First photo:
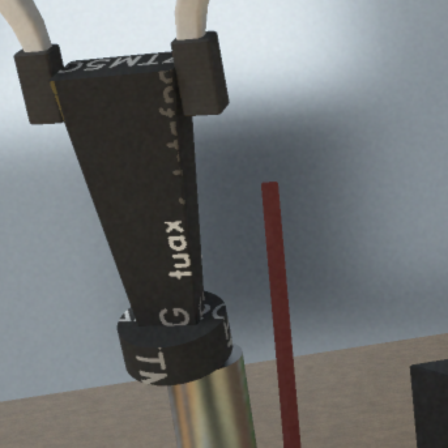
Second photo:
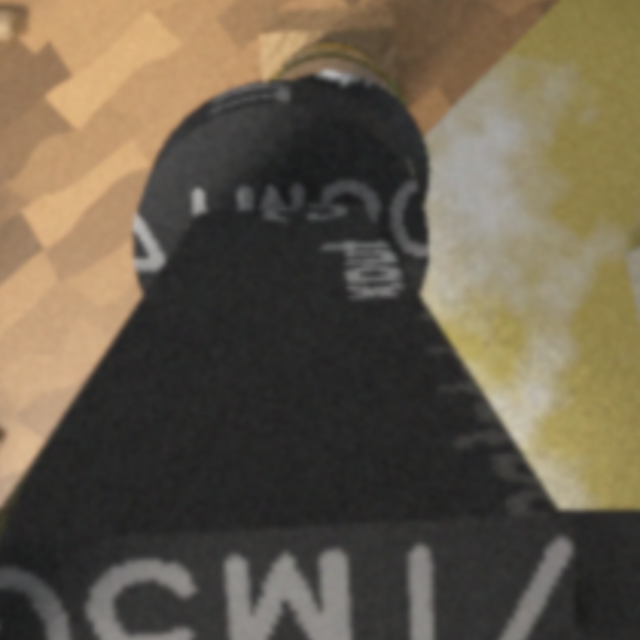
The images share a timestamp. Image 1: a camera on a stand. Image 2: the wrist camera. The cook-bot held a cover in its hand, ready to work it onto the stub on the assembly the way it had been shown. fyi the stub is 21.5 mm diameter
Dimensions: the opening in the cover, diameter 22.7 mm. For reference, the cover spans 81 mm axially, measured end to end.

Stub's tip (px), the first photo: [202, 356]
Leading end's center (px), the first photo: [179, 354]
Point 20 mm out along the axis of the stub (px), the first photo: [191, 286]
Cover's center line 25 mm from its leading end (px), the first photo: [161, 271]
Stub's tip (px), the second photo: [329, 173]
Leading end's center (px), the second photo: [282, 214]
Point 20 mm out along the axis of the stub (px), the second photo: [329, 195]
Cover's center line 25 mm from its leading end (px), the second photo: [281, 296]
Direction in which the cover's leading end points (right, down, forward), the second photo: [-0.03, -0.27, 0.96]
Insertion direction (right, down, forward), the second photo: [0.00, -0.11, 0.99]
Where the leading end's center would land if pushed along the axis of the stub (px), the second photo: [282, 211]
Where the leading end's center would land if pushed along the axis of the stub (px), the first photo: [180, 363]
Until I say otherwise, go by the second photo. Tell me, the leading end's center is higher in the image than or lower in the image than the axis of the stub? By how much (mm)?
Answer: 4 mm lower
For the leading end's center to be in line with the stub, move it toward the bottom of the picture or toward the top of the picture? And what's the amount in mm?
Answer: 4 mm up
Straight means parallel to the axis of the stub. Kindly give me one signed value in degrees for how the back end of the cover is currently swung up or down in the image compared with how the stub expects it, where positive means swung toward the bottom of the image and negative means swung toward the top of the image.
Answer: +9°
